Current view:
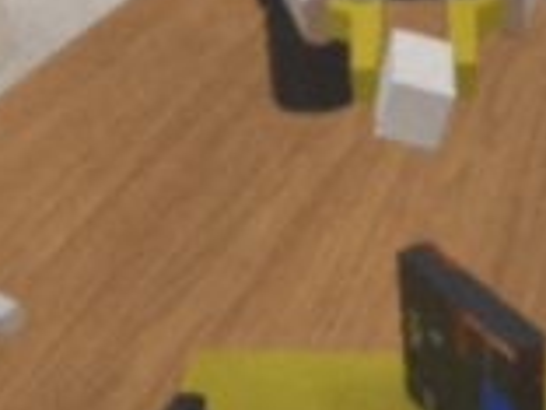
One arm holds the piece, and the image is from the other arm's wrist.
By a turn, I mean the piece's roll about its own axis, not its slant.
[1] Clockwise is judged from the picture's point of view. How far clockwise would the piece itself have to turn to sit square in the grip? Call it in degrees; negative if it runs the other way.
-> -19.5
